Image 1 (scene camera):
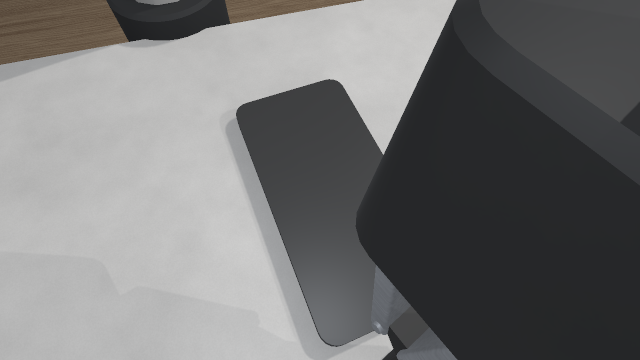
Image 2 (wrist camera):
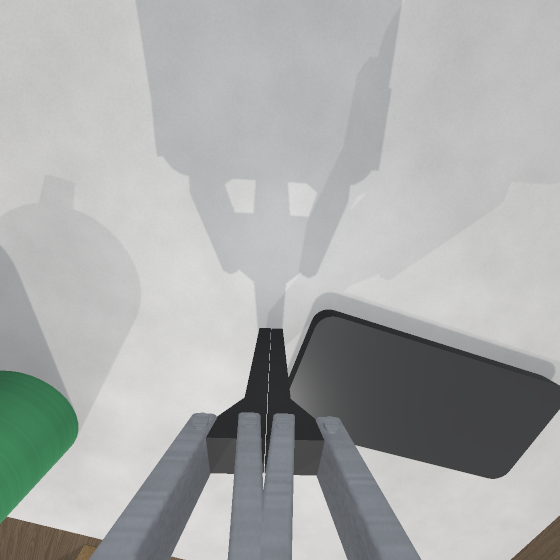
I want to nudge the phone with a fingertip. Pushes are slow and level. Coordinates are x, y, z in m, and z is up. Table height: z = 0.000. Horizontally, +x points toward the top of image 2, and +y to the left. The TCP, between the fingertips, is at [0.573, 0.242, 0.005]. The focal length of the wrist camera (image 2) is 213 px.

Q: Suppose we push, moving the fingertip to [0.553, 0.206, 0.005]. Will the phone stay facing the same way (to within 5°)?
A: Yes
